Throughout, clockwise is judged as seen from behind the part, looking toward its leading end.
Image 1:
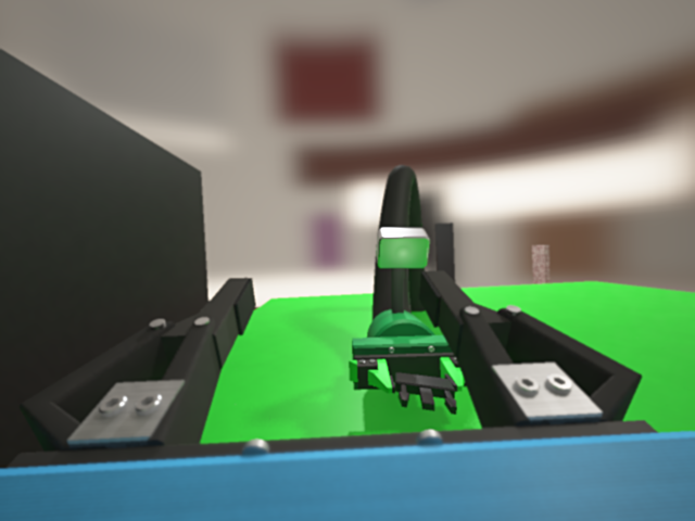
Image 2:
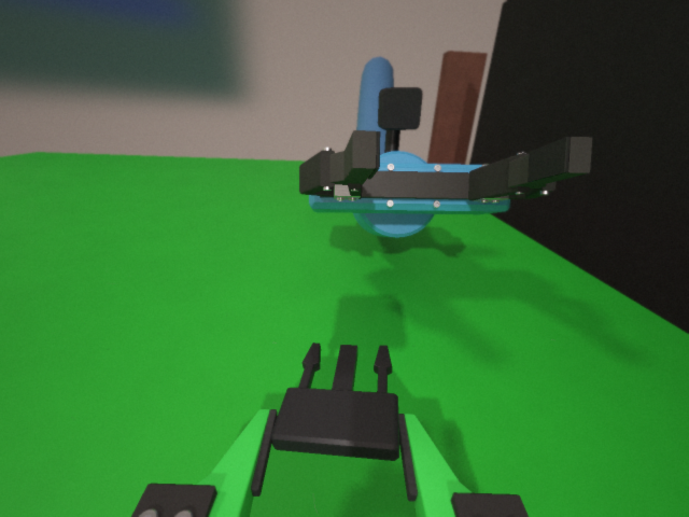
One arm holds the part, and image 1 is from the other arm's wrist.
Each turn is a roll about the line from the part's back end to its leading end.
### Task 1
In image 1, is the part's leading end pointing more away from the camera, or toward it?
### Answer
Toward
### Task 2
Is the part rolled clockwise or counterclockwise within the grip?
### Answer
Counterclockwise
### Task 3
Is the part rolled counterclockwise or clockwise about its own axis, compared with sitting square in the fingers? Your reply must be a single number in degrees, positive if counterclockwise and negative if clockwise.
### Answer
6.5
